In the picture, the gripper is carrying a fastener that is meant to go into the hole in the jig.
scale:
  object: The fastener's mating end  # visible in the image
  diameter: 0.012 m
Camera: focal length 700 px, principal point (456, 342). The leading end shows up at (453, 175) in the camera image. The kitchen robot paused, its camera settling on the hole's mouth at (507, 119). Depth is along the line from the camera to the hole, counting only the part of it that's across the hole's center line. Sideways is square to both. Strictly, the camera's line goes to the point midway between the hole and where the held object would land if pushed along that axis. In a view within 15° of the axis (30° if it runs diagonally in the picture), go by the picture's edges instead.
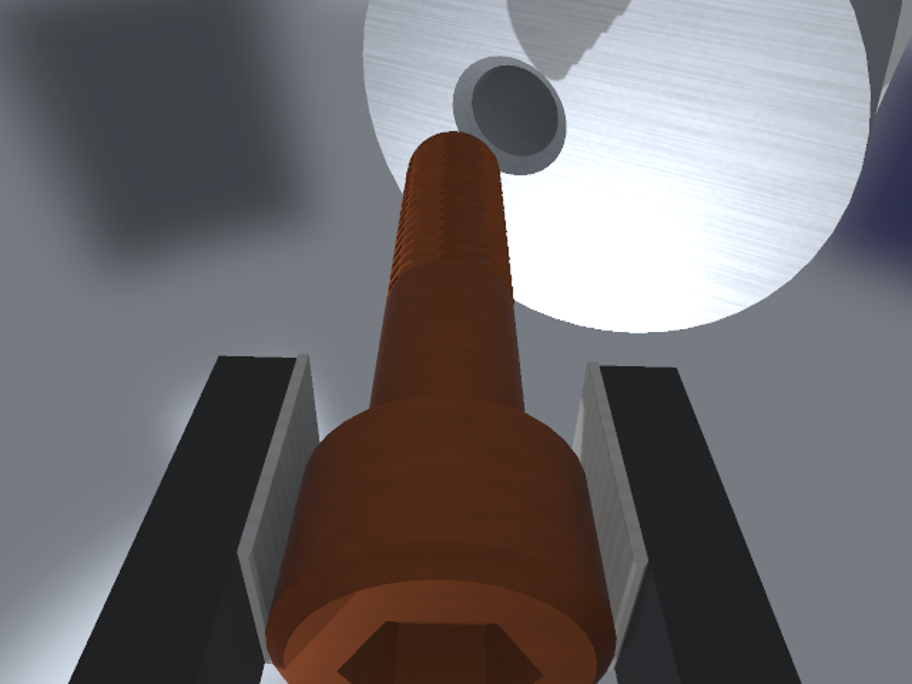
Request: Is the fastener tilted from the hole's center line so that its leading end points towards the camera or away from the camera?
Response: Away
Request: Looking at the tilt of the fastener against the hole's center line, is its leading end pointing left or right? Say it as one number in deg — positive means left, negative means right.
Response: 15
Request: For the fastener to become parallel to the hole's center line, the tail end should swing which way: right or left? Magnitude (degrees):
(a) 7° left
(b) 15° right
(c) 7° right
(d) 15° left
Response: d
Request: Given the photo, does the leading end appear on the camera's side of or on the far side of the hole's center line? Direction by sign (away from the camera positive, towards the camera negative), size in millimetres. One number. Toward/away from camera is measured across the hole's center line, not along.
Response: 2.4
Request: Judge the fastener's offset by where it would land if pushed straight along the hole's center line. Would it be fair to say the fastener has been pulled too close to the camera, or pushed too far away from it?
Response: pushed
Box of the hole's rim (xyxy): [465, 71, 552, 162]
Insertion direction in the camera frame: [0.47, -0.64, 0.60]
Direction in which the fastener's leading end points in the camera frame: [0.01, -0.59, 0.80]
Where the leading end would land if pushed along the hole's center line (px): (497, 129)
